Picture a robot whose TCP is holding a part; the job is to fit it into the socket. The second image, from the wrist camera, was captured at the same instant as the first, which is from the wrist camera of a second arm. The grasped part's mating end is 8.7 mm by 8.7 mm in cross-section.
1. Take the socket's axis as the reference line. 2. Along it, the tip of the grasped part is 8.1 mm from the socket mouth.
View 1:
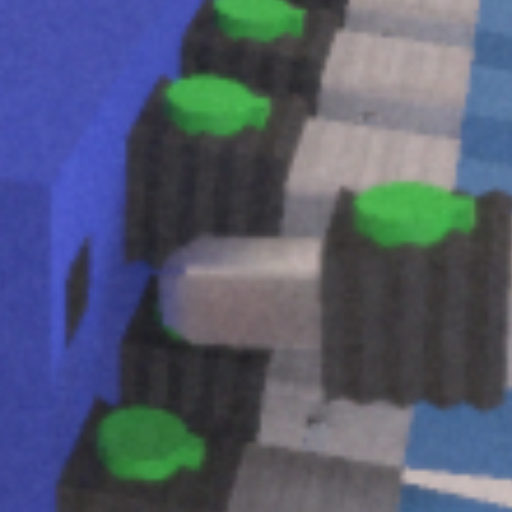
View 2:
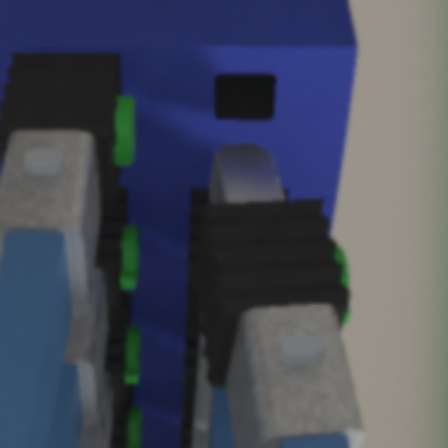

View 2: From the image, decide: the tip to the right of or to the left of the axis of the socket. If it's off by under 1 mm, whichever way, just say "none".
left
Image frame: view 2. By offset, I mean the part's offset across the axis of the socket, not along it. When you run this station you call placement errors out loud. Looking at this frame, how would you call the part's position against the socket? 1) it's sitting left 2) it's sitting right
1
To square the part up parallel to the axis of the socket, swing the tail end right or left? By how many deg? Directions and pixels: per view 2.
left, 8.4°
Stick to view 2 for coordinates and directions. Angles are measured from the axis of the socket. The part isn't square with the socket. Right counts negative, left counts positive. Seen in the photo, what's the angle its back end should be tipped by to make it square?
8.4°
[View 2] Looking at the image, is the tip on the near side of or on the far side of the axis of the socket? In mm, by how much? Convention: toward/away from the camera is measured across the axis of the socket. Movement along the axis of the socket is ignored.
far side, 4.8 mm
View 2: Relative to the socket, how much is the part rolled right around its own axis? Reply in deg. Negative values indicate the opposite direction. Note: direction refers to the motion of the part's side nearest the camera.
3.8
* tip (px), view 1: (166, 288)
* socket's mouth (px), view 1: (78, 290)
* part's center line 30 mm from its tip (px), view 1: (460, 297)
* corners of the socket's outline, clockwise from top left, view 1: (90, 227), (89, 305), (65, 353), (66, 273)
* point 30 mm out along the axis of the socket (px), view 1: (373, 338)
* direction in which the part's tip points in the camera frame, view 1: [-0.98, -0.05, 0.18]
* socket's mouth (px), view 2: (244, 97)
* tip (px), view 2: (236, 157)
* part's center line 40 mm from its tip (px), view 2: (285, 382)
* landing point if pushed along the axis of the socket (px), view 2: (235, 121)
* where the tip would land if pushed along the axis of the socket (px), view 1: (90, 276)
